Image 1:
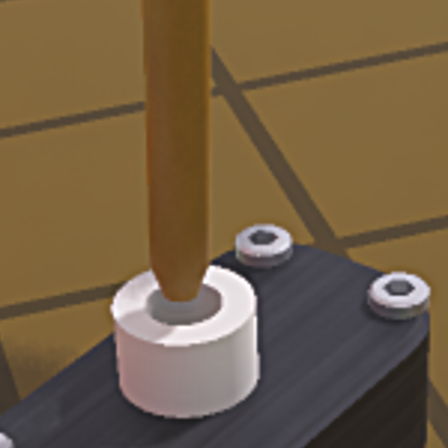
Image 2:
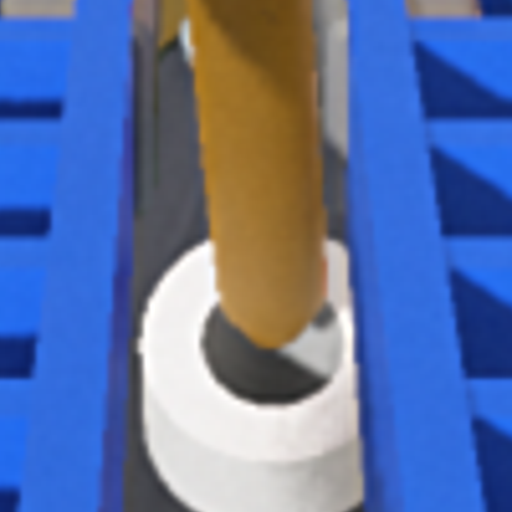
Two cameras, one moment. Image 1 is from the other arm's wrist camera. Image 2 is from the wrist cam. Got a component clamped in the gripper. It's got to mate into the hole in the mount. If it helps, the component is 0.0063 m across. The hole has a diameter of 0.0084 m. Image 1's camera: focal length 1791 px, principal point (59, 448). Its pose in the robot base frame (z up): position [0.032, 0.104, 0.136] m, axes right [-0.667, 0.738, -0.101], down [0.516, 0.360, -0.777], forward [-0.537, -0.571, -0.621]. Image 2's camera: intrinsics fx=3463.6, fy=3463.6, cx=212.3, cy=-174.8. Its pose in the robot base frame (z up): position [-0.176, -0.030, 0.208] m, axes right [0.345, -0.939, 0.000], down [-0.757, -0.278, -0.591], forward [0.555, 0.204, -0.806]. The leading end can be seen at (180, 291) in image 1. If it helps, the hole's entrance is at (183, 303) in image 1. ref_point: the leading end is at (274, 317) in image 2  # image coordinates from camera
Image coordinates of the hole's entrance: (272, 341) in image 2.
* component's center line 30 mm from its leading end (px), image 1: (176, 30)
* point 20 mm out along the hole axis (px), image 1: (171, 136)
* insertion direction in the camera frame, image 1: [0.10, 0.78, 0.62]
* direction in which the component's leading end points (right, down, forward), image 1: [0.05, 0.77, 0.64]
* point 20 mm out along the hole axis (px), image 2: (277, 164)
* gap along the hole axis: 1.8 mm
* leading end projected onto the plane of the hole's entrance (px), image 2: (273, 332)
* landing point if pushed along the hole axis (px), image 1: (181, 306)
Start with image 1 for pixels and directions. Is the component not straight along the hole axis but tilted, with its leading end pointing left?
yes
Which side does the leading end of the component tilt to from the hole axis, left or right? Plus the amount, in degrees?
left, 2.7°
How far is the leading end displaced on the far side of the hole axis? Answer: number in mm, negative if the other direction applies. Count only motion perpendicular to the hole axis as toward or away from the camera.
-0.5
